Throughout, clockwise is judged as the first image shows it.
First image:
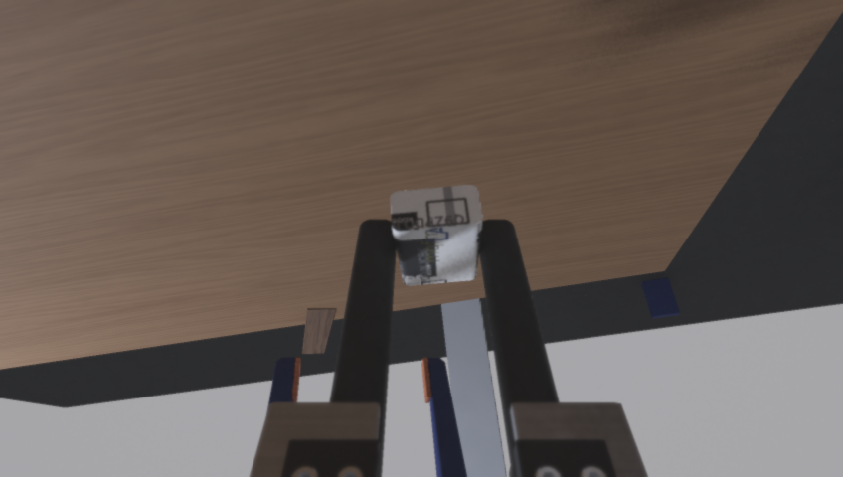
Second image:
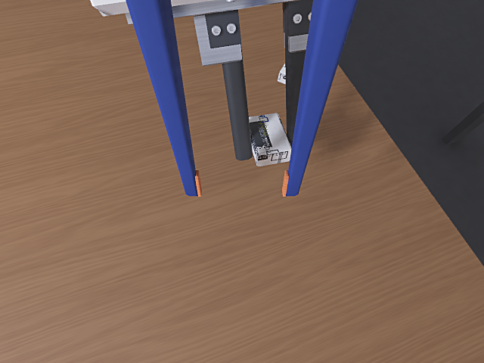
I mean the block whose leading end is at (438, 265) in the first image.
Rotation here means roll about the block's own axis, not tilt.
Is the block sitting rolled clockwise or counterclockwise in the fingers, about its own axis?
counterclockwise
